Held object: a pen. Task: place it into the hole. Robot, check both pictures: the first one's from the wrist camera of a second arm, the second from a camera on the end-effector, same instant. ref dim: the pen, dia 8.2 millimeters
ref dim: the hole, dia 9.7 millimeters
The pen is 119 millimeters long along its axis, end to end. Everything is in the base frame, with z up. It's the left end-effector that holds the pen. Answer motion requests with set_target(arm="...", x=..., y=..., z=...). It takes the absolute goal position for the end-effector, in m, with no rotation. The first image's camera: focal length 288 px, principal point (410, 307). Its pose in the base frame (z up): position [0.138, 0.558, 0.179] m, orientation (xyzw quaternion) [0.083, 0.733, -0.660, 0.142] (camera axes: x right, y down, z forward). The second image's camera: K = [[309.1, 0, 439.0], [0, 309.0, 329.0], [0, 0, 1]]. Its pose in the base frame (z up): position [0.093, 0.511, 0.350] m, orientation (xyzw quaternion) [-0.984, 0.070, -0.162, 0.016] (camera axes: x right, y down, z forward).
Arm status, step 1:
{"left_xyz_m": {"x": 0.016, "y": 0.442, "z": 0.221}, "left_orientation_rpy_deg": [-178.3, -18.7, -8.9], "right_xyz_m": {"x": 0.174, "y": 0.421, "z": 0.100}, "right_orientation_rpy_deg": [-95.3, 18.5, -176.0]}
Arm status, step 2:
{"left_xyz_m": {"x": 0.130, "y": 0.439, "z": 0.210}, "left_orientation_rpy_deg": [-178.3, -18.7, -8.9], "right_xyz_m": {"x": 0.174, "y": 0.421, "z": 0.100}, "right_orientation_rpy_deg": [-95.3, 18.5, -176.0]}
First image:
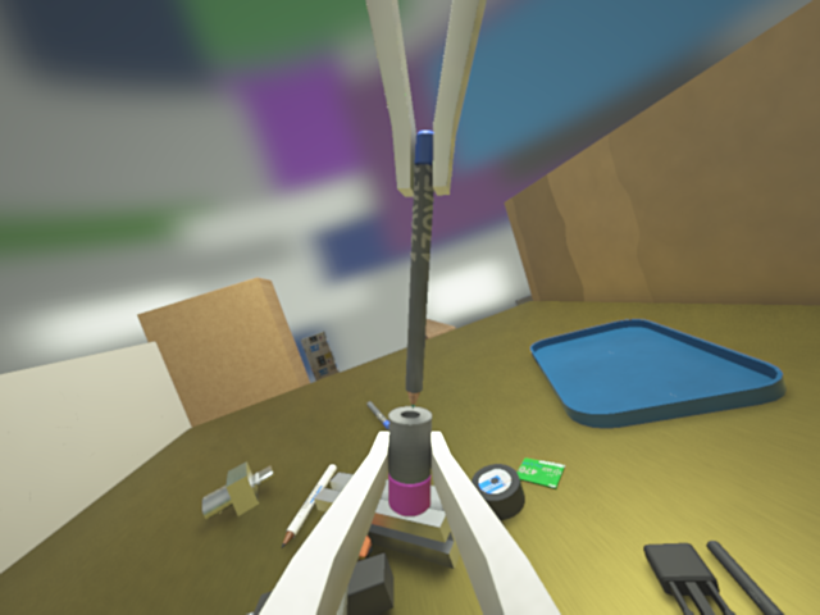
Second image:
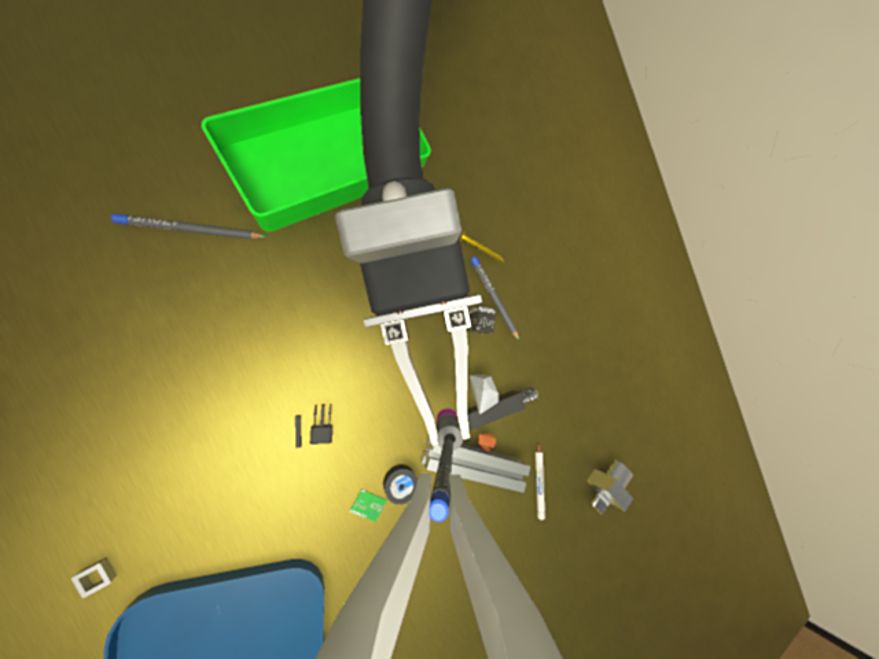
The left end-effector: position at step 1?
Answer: {"x": 0.016, "y": 0.442, "z": 0.221}
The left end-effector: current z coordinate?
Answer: 0.210 m
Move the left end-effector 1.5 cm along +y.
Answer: set_target(arm="left", x=0.130, y=0.454, z=0.210)
